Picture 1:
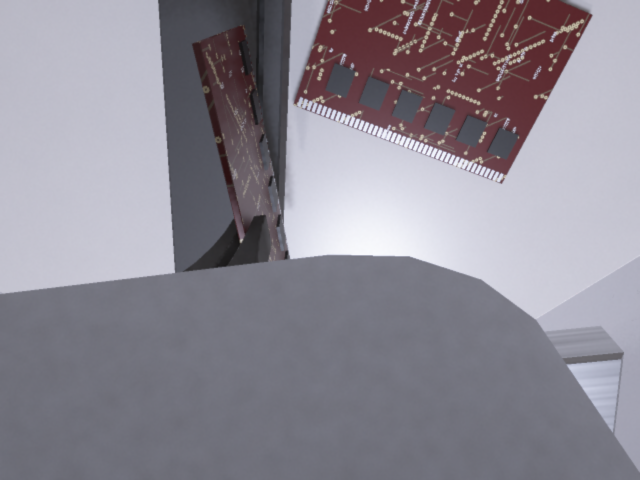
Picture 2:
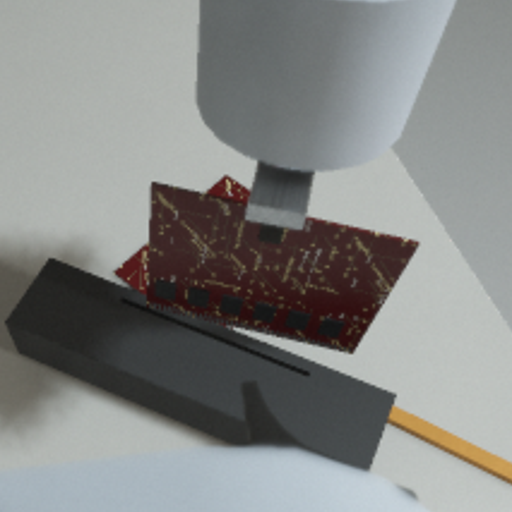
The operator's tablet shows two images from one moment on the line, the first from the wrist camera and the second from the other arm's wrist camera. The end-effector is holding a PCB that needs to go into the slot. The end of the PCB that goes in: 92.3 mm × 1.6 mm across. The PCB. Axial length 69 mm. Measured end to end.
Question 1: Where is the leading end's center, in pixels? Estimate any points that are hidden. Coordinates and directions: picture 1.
[270, 168]

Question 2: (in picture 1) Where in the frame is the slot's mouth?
[259, 120]

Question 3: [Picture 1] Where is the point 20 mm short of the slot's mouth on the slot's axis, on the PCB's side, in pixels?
[249, 131]

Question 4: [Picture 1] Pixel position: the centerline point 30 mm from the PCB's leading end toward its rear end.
[263, 199]

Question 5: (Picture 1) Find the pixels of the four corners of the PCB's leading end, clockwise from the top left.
[241, 33], [246, 33], [293, 275], [289, 276]

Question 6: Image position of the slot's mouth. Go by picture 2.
[212, 336]

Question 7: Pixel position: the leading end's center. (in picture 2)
[249, 329]

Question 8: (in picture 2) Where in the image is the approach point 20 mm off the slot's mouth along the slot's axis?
[215, 310]

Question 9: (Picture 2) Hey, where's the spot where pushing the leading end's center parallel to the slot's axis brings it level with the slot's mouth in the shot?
[247, 339]

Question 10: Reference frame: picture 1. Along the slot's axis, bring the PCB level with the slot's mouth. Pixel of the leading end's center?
[273, 162]

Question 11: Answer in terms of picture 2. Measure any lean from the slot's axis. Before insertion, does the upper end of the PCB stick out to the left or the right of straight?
right

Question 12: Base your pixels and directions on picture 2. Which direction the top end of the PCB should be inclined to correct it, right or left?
It should be inclined to the left.

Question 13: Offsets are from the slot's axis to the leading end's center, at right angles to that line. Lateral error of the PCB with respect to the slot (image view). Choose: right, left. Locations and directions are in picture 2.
Right

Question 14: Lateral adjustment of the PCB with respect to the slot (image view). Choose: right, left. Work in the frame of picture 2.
Left

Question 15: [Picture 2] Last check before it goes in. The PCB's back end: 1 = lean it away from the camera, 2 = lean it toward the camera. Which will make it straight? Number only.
2

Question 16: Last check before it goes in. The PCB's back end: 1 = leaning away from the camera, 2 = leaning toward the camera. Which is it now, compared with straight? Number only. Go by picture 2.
1

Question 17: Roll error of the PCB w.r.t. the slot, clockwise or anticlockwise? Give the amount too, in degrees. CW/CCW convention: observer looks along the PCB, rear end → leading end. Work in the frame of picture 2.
anticlockwise, 12.0°

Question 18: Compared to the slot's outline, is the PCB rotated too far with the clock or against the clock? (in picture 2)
against
